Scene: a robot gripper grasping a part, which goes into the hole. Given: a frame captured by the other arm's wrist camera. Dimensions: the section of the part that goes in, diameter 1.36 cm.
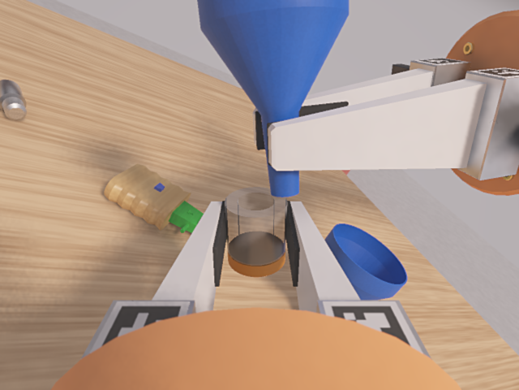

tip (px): (285,192)
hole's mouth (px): (255,201)
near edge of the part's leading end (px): (285,197)
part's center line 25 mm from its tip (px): (280,126)
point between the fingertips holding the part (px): (261,137)
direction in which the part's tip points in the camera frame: [0.09, 0.96, 0.28]
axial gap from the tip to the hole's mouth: 5 mm
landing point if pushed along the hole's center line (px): (284,203)

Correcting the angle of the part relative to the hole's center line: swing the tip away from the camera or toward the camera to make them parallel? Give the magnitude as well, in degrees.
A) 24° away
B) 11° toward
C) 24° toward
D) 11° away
D

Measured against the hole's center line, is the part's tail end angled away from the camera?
yes

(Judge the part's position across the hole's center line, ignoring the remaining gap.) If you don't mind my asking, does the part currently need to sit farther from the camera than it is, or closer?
farther

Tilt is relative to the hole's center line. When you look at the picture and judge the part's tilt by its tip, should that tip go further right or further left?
The tip should go further left.

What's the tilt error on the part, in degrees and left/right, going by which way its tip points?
5° right
